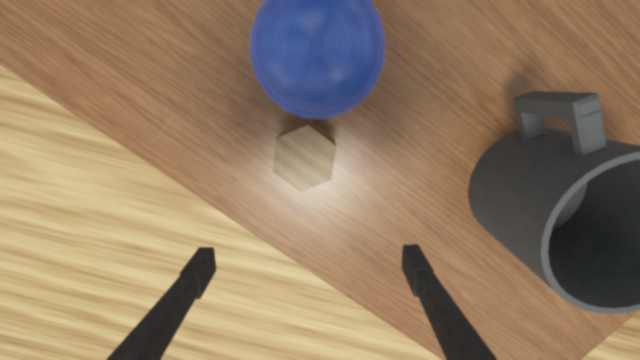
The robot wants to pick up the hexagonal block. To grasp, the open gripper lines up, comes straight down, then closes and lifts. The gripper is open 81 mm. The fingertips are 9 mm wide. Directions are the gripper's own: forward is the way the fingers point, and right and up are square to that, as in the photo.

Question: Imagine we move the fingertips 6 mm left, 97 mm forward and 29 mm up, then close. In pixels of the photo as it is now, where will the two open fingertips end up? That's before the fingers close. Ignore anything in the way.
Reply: (245, 151) and (363, 149)

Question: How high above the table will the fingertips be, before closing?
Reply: 7 mm

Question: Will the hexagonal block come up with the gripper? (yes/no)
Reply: yes
